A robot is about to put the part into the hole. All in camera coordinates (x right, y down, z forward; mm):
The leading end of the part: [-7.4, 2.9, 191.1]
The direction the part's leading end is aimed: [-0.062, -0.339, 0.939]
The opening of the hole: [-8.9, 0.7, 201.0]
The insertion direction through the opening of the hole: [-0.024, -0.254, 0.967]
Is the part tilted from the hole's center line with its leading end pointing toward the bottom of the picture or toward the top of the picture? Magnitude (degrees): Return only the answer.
5° up
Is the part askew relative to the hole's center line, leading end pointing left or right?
left
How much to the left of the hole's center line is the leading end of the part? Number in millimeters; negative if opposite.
-1.2
